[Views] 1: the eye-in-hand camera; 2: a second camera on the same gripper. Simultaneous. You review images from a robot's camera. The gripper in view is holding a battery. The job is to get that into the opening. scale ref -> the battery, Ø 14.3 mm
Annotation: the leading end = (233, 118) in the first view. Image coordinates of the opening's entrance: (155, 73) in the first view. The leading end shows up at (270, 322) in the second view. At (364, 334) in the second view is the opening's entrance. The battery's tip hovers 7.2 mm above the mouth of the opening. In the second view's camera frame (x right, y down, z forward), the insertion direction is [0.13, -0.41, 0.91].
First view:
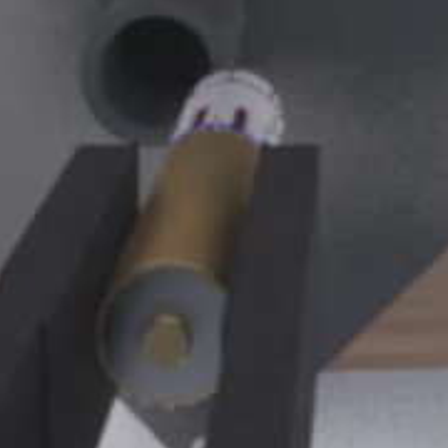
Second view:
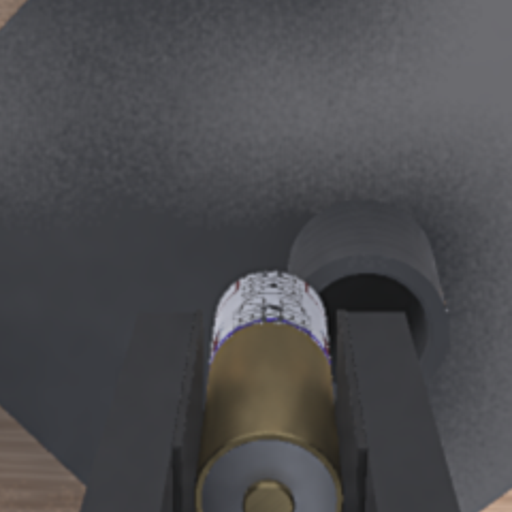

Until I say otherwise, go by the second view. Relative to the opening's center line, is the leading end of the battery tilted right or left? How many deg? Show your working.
Leading end at (270, 322)
50 mm back along its center line: (268, 501)
If it were straight, that would be at (246, 502)
The difference has a component of 22.2 px right
At about 10.53 px/mm, that's 22.2 / 10.53 = 2.1 mm
Its tail end leans asin(2.1 / 50) = 2° that way, so its leading end points left
Final answer: 2° left
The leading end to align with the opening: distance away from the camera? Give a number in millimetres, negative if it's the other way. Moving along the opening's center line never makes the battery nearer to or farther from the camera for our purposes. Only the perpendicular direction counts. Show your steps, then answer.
The second view: leading end at (270, 322), opening at (364, 334)
The first view: leading end at (233, 118), opening at (155, 73)
Let g be the gap along the axis, d the offset away from the second view's camera, and s the offset to the right in the second view
s ≈ -12.6 mm
In the second view it looks -2.4 mm out along the axis: 0.35 g + 0.93 d + 0.1 s = -2.4
In the first view it looks 1.5 mm out along the axis: 0.37 g - 0.85 d + 0.37 s = 1.5
Solving: g = 7.4 mm, d = -4.0 mm
Final answer: +4.0
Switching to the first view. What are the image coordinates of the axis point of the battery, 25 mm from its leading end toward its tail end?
(207, 205)
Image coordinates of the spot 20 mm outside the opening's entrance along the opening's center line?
(130, 129)
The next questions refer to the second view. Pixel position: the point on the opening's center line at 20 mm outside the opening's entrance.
(368, 391)
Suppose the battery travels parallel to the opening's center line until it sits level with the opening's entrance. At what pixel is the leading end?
(272, 304)
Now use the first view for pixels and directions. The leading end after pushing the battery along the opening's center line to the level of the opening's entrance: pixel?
(238, 98)
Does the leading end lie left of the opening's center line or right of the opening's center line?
right
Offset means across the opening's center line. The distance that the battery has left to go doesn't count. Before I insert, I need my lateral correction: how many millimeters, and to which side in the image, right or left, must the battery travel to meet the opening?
13.2 mm, left
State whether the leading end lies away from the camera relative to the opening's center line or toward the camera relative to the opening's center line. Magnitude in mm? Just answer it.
0.1 mm away
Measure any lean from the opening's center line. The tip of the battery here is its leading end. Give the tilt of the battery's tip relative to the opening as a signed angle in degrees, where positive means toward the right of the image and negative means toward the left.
+2°
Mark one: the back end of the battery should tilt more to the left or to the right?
right
